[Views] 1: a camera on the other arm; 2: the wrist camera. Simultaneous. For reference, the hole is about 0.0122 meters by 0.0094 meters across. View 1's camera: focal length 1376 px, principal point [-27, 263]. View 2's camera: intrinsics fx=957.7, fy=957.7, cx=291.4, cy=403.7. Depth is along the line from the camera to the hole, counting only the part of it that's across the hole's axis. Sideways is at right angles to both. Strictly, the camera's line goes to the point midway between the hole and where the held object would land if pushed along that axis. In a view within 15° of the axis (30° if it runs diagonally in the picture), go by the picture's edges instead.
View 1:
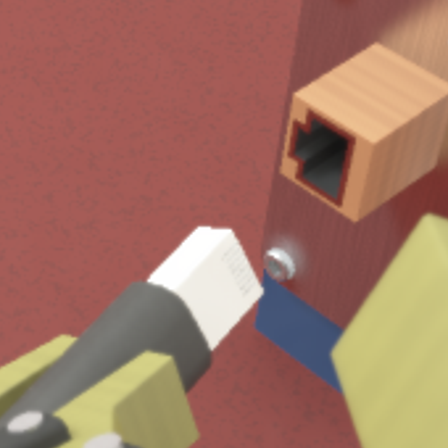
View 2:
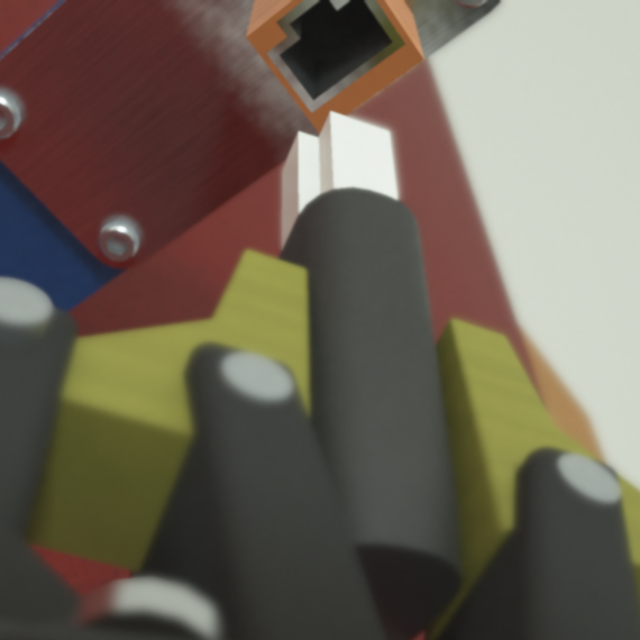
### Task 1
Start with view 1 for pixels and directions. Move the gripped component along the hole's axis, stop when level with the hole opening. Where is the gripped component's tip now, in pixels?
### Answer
[342, 184]
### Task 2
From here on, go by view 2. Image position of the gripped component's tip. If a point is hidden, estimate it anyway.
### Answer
[338, 165]
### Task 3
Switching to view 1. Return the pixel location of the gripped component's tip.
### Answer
[231, 259]
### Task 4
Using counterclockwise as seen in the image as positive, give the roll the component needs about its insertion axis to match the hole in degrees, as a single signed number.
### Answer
-32
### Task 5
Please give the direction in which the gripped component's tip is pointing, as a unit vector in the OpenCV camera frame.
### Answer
[0.65, -0.61, 0.45]
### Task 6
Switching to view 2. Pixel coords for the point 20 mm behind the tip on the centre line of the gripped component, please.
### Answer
[345, 289]
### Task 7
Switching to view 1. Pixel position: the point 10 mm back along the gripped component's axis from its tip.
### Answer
[192, 301]
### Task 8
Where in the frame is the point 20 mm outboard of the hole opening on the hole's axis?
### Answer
[235, 217]
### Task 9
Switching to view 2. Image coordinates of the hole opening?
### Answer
[335, 48]
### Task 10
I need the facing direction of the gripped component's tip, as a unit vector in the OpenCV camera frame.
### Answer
[0.00, -0.74, 0.67]
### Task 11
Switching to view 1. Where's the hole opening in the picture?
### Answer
[324, 158]
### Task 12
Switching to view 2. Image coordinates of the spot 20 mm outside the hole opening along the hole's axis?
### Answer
[336, 105]
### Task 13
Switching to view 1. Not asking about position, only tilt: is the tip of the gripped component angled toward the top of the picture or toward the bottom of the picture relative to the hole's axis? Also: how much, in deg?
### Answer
Up, 11°
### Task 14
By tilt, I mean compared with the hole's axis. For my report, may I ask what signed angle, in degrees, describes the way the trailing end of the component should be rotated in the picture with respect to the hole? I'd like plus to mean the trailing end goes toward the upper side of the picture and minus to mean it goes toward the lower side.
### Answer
+11°
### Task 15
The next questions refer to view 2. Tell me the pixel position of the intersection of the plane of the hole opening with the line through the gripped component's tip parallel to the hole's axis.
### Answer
[336, 86]
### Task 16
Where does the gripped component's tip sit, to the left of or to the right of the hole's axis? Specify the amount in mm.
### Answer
Right, 0.1 mm
